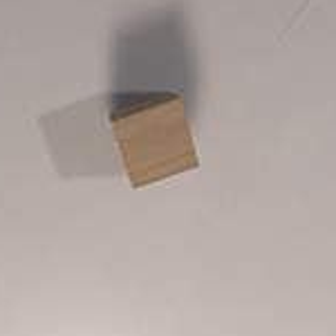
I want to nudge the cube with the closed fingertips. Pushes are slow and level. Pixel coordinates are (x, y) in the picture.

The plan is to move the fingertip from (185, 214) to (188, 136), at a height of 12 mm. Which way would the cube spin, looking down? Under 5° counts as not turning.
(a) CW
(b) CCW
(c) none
b
